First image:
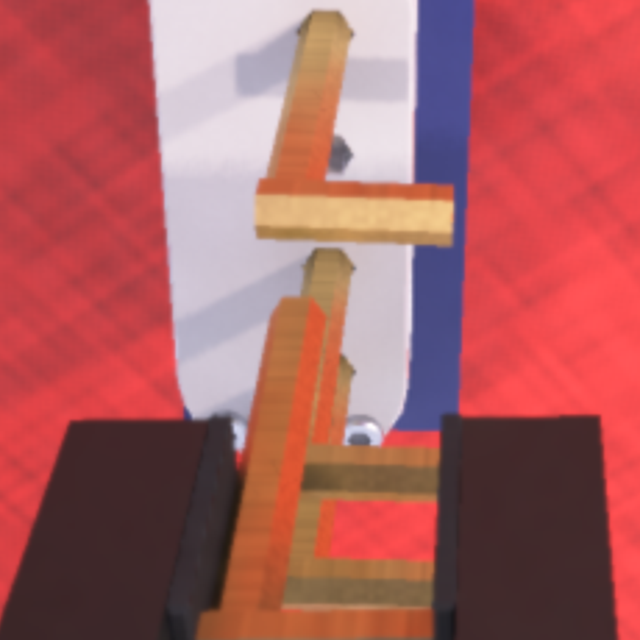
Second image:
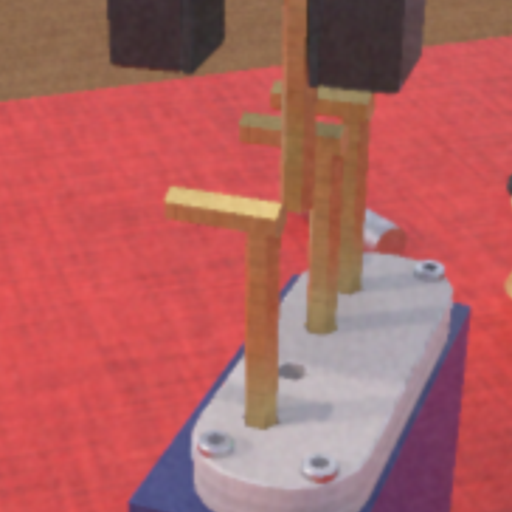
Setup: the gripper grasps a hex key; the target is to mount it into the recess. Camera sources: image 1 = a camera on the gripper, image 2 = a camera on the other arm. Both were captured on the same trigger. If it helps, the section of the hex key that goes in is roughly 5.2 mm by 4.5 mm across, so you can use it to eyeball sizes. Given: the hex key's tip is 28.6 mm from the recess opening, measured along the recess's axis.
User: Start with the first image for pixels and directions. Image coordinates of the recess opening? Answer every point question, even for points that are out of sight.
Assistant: [327, 155]

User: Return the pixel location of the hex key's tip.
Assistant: [298, 314]

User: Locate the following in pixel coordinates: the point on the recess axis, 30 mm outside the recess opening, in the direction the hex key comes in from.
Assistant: [297, 323]

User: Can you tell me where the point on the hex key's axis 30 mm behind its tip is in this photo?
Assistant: [256, 549]

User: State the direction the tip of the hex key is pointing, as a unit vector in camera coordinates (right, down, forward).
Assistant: [-0.02, -0.51, 0.86]

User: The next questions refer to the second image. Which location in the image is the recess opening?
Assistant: [292, 370]

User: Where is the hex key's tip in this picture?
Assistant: [296, 206]

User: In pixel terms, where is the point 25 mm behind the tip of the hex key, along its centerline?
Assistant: [300, 42]

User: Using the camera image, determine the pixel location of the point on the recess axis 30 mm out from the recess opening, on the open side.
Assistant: [296, 197]

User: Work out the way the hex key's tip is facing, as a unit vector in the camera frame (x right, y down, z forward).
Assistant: [0.04, 0.85, 0.53]

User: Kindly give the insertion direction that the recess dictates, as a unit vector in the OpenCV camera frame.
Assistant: [0.04, 0.85, 0.53]

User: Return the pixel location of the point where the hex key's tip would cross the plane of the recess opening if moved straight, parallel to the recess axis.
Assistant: [292, 370]

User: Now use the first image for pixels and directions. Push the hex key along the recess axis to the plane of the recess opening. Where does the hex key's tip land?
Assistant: [327, 155]
